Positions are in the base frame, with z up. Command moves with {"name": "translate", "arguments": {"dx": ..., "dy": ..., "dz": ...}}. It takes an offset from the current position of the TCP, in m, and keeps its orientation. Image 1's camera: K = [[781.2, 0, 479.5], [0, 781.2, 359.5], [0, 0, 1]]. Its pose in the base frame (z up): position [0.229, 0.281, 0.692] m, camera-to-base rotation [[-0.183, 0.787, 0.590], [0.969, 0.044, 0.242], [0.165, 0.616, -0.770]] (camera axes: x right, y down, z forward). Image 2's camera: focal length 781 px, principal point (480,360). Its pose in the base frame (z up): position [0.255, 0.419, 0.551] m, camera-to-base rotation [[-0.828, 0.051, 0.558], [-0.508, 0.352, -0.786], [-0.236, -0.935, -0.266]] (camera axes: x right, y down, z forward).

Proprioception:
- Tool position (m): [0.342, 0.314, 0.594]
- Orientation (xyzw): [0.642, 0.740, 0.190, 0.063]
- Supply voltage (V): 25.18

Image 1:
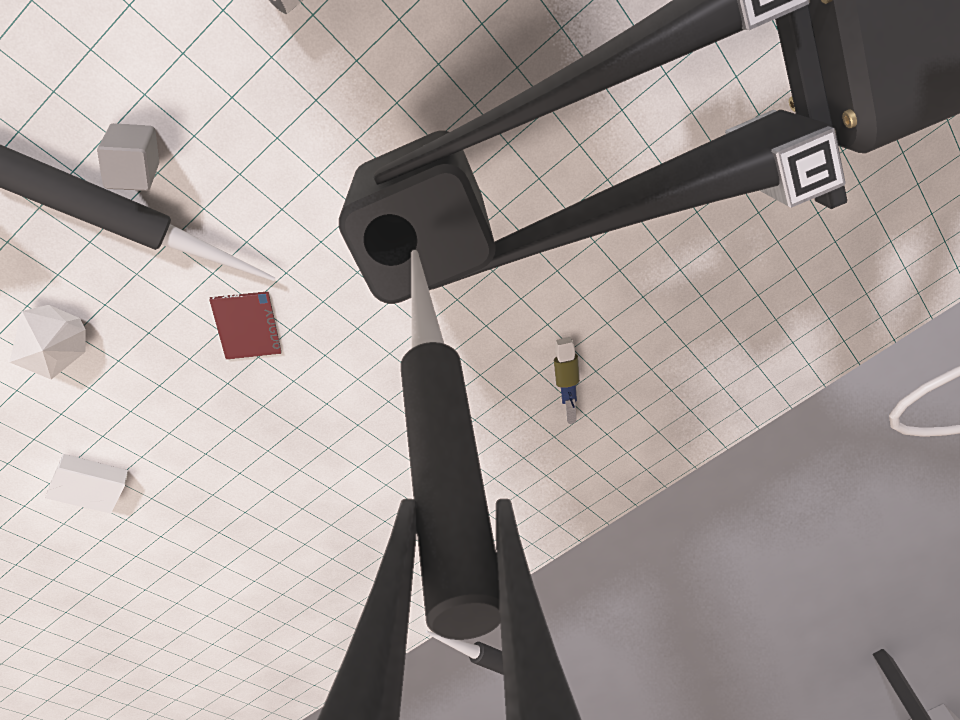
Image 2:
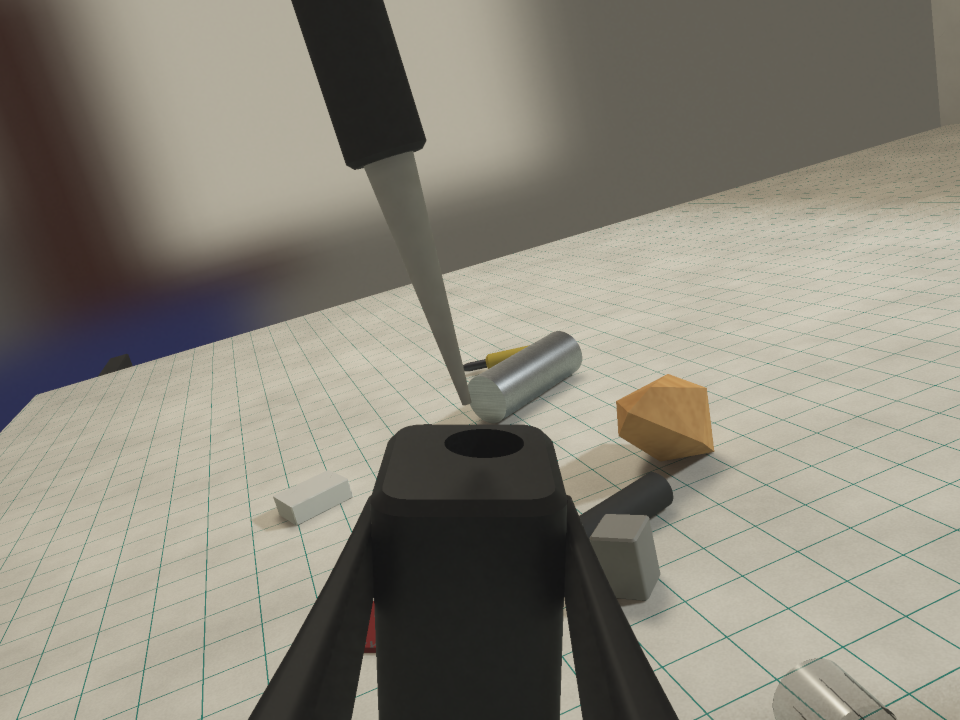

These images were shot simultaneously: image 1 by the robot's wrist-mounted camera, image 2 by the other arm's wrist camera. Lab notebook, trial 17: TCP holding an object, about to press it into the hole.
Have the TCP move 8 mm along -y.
{"name": "translate", "arguments": {"dx": 0.000, "dy": -0.008, "dz": 0.000}}
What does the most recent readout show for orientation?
[0.642, 0.740, 0.190, 0.063]
